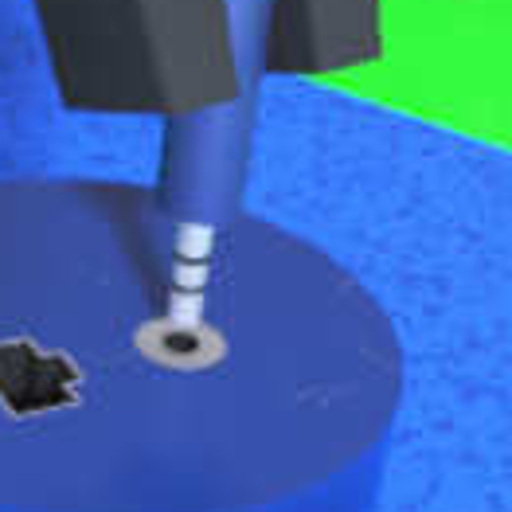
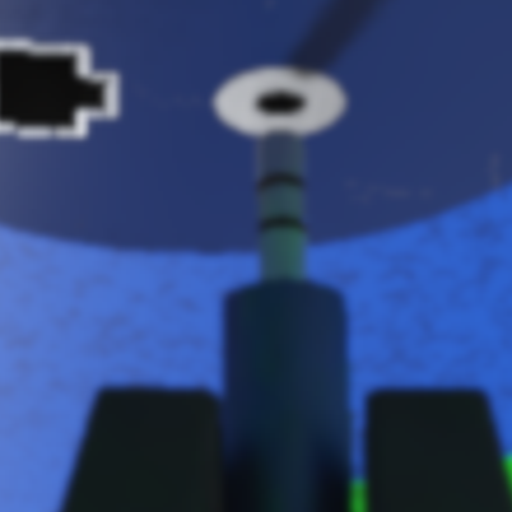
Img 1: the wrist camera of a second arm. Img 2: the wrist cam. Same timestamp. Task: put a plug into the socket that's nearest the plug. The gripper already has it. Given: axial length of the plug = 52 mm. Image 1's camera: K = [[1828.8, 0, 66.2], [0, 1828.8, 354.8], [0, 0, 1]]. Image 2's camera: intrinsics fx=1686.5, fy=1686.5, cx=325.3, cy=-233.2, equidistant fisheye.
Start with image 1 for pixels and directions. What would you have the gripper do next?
It's lined up and straight, so guide it straight in.
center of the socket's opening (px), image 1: (180, 343)
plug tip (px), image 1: (183, 320)
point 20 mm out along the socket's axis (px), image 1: (203, 175)
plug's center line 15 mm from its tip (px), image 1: (199, 194)
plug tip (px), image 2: (279, 135)
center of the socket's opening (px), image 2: (280, 102)
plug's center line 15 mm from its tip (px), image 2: (284, 317)
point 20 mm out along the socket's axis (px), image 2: (286, 345)
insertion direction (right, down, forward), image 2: [-0.04, -0.73, 0.68]
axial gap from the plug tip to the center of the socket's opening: 2.8 mm
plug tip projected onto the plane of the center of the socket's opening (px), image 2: (279, 103)
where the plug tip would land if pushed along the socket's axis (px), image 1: (180, 343)
